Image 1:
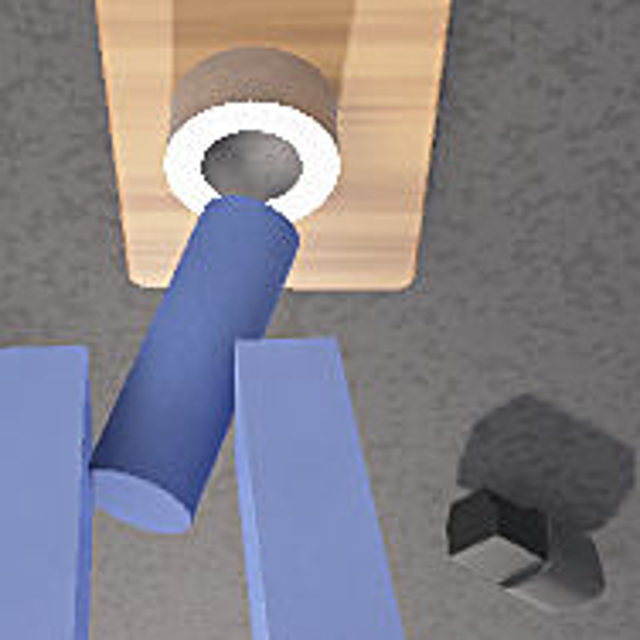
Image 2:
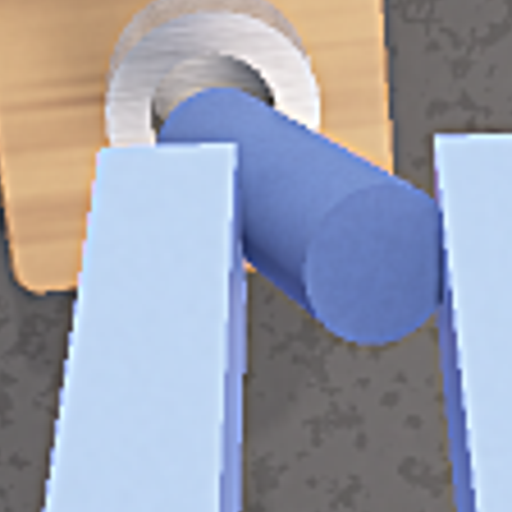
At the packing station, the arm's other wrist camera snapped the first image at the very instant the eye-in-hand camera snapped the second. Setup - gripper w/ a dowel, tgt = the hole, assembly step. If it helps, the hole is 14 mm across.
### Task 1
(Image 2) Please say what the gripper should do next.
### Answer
Tilt the dowel's rear end 17° left and 5° away from the camera, pivoting on its tip. Then guide it straight in.
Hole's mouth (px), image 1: (251, 167)
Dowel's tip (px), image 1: (249, 230)
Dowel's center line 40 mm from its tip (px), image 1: (139, 493)
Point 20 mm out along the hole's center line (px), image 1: (248, 278)
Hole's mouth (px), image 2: (213, 114)
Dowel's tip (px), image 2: (217, 152)
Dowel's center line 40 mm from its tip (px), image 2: (375, 259)
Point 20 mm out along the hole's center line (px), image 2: (221, 182)
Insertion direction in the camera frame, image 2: [-0.08, -0.31, 0.95]
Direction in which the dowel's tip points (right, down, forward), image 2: [-0.37, -0.18, 0.91]
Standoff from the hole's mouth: 11.6 mm
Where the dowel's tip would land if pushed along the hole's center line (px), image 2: (213, 114)
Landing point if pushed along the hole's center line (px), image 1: (251, 167)
